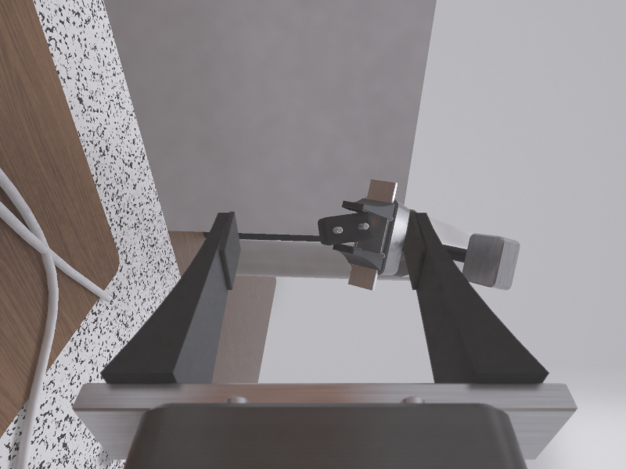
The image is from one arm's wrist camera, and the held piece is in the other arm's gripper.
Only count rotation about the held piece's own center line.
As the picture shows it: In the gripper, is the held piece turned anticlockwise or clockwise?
Anticlockwise

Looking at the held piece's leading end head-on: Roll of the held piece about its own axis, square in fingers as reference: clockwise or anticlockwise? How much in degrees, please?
20.3° anticlockwise
